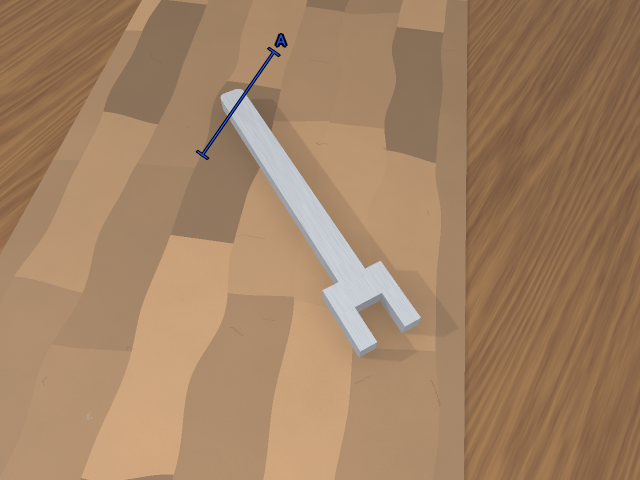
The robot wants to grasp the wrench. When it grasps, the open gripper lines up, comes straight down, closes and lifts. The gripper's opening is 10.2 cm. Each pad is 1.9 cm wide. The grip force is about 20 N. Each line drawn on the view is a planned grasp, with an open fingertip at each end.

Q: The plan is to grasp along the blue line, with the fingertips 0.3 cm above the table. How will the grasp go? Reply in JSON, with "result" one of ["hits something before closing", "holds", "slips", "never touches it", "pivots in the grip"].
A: {"result": "pivots in the grip"}
